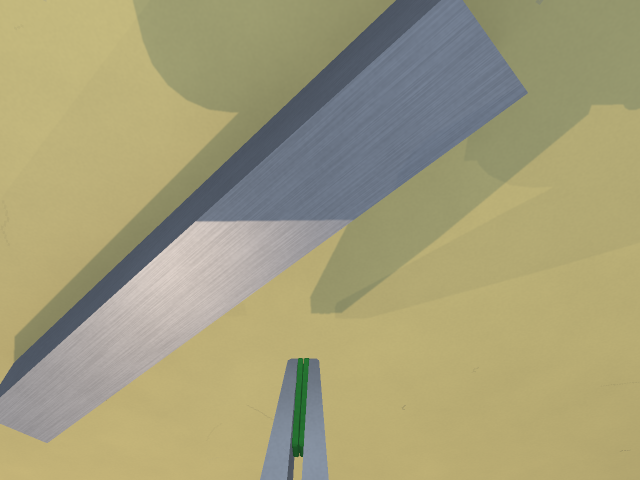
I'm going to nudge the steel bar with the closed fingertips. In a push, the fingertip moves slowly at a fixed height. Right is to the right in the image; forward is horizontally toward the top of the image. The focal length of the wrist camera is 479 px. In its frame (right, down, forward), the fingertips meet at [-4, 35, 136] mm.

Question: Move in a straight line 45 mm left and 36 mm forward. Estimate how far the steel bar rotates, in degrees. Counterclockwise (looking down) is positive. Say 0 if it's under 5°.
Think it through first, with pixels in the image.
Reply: The push goes from [304, 363] to [113, 268].
In the image, it goes mostly left.
The center of mass is at [184, 273]. Projected to the push's height, it's at [180, 282].
The push's line passes below the center of mass.
Pushing left, below the center of mass, turns it clockwise.
Answer: -19

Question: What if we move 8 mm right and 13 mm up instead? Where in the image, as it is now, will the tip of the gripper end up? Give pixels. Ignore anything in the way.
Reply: [332, 405]

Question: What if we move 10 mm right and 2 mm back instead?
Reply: [339, 369]

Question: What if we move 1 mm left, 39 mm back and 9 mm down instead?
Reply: [306, 412]

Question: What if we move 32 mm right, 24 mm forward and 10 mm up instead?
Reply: [434, 337]

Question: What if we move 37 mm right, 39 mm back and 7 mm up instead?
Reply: [420, 461]

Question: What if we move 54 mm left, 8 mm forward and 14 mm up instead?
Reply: [88, 384]
